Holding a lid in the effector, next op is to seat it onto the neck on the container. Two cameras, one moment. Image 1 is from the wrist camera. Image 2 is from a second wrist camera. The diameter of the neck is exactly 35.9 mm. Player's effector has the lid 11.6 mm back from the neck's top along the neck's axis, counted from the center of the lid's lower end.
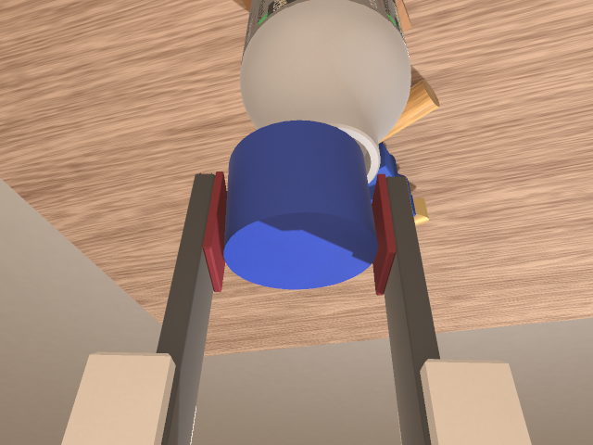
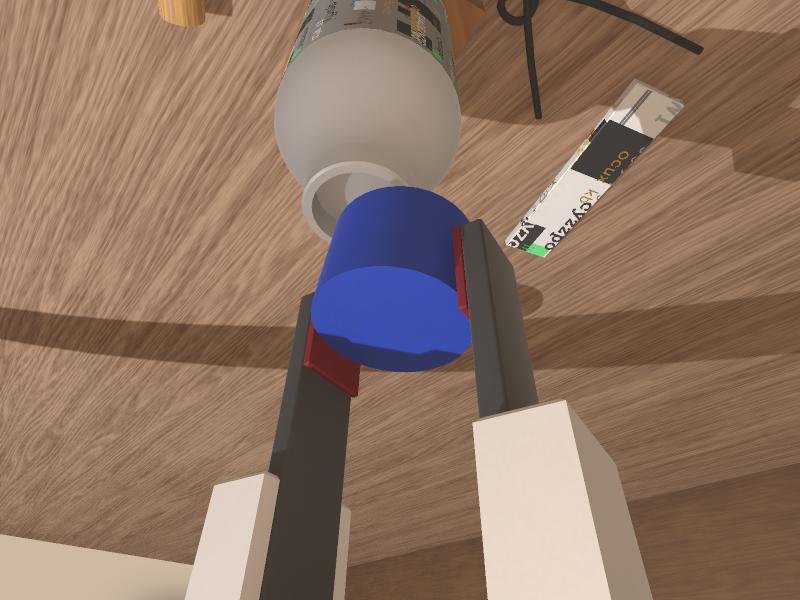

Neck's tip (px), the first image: [327, 165]
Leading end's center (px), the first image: [296, 169]
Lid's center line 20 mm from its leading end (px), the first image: [299, 222]
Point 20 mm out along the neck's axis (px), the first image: [329, 210]
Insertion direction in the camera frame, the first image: [0.02, -0.77, 0.64]
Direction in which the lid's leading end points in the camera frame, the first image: [-0.03, -0.82, 0.57]
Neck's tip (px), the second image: [359, 212]
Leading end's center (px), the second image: [404, 245]
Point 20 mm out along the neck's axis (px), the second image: [354, 258]
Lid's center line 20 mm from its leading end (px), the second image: [396, 294]
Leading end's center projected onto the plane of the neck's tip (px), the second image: [405, 219]
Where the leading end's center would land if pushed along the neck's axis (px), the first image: [297, 143]

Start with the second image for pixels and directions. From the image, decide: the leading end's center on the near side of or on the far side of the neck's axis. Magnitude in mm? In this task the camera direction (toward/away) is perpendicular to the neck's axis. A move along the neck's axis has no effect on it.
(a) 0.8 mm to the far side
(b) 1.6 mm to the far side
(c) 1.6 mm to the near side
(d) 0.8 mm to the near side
b

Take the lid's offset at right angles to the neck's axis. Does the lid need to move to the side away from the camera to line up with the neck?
No

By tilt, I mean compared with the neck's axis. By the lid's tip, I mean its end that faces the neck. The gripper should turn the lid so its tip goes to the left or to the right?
So the tip goes to the left.

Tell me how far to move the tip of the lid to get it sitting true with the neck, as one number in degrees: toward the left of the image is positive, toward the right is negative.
6°

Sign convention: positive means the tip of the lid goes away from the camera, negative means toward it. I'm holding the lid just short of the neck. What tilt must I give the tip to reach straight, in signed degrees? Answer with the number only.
-2

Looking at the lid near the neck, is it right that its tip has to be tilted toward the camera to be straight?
Yes

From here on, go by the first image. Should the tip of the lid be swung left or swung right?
It should be swung right.
